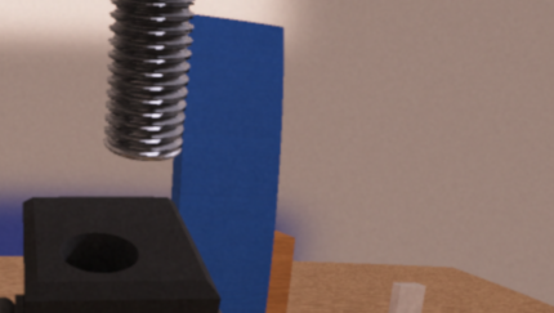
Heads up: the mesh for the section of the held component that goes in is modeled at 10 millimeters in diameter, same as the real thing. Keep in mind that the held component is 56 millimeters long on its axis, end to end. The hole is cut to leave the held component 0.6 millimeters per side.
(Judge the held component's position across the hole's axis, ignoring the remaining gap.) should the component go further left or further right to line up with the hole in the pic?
further left

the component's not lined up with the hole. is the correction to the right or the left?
to the left

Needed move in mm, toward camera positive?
-1.6 mm

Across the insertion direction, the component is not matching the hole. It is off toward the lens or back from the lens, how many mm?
Toward the lens, 1.6 mm.
